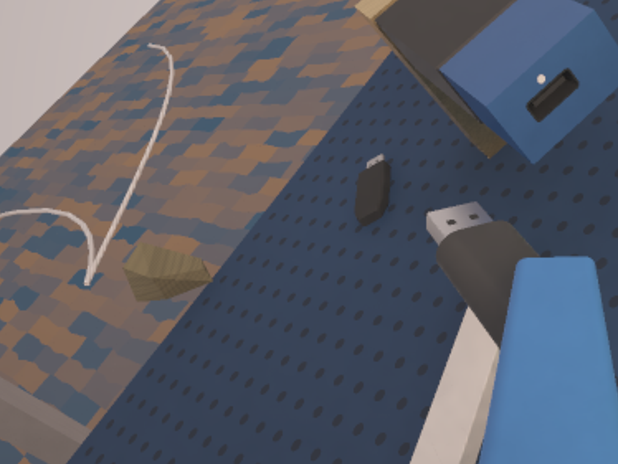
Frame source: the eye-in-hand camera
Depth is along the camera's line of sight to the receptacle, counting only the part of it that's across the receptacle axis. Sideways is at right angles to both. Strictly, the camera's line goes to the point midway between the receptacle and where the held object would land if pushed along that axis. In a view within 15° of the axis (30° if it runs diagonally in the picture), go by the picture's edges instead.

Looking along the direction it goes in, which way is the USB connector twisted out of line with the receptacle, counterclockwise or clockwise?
It's twisted 36.1° clockwise out of line.

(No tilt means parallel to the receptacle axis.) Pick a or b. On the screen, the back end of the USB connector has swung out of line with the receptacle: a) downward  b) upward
a

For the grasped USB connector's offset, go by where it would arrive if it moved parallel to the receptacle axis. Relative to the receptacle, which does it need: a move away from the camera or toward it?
away

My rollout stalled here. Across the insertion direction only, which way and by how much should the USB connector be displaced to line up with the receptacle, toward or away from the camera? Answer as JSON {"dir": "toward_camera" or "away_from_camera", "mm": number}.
{"dir": "away_from_camera", "mm": 4}

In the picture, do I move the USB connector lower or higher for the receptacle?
Move it higher in the picture.

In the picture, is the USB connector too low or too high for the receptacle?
It's too low in the picture.

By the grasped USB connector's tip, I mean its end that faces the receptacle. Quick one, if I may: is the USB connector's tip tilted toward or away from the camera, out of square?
Toward

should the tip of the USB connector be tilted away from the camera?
yes

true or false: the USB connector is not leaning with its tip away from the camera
true
